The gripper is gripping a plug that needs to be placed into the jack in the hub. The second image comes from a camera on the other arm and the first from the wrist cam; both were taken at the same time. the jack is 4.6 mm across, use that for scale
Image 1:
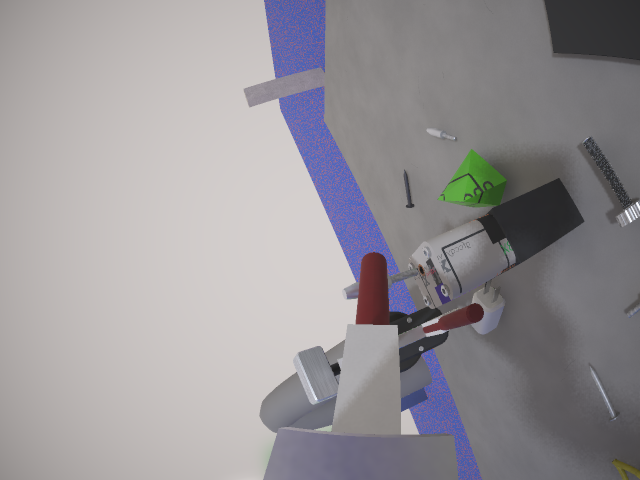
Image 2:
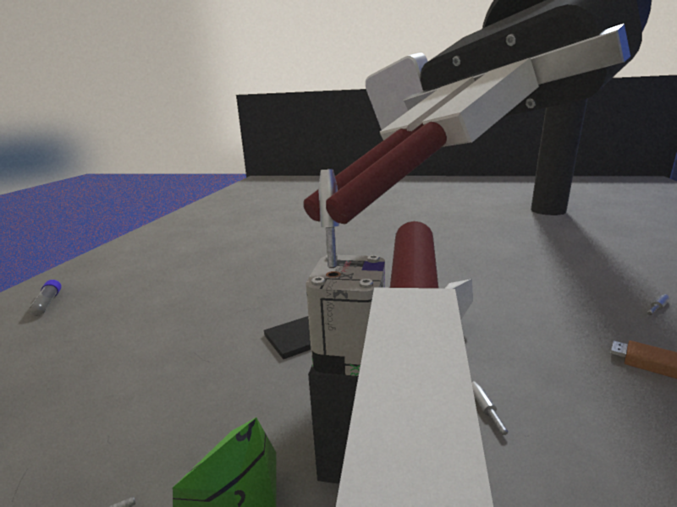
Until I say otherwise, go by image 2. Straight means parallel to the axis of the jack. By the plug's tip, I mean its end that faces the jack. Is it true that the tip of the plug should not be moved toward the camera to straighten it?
Yes
